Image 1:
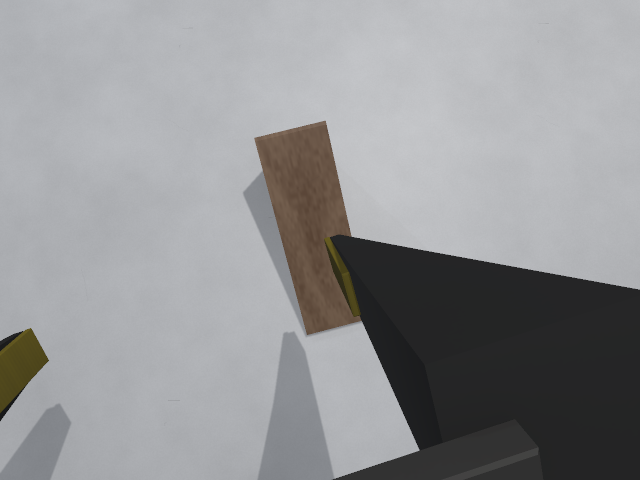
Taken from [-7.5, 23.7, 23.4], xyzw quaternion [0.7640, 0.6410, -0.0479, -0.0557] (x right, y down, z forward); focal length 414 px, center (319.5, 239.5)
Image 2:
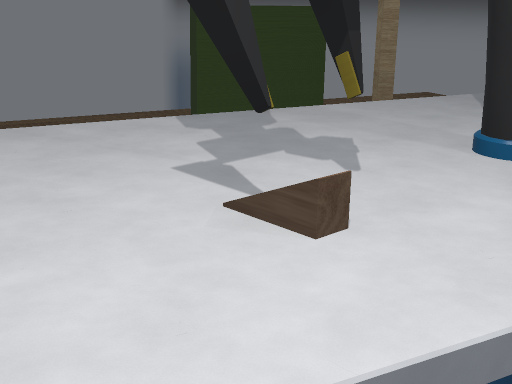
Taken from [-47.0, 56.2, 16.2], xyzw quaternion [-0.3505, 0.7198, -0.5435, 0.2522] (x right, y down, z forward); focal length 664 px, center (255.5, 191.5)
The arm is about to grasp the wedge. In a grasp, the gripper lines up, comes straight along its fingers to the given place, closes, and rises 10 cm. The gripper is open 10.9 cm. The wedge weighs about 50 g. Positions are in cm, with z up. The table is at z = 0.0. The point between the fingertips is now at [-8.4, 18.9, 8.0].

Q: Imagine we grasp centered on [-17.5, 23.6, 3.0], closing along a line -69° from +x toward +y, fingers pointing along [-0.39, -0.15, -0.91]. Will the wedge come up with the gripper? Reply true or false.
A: false
